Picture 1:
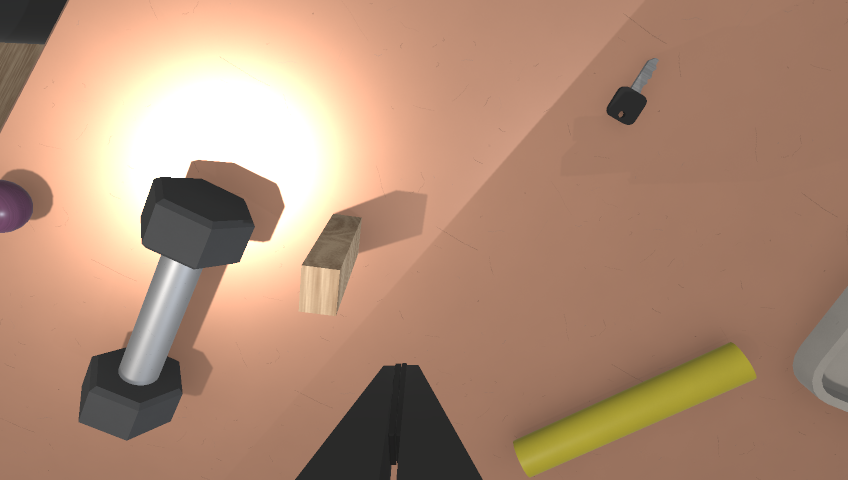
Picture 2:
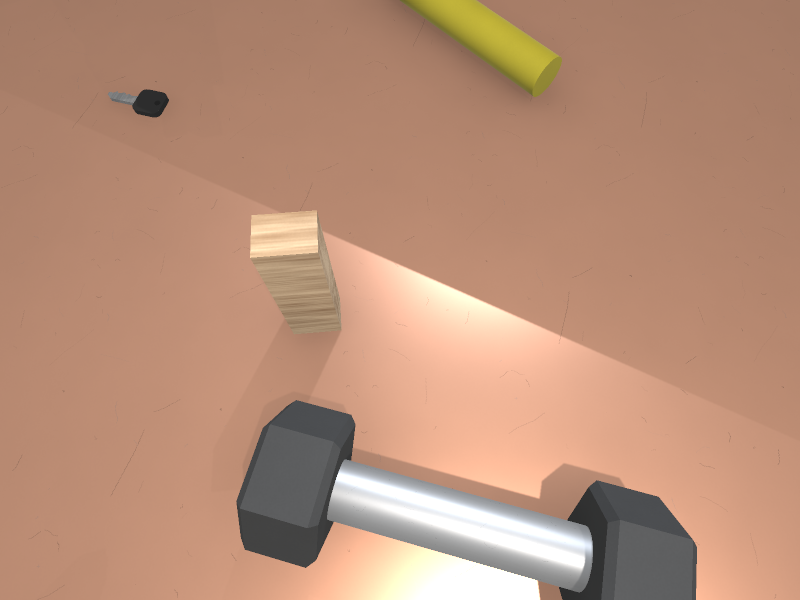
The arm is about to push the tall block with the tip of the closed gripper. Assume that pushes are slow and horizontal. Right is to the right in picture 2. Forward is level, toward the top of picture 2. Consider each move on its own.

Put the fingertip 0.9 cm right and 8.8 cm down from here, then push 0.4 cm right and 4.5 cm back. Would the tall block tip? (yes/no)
yes

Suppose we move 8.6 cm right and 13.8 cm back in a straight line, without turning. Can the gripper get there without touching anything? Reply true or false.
true

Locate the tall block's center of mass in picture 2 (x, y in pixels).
(303, 281)

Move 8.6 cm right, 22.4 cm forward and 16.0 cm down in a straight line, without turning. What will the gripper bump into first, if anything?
The rod
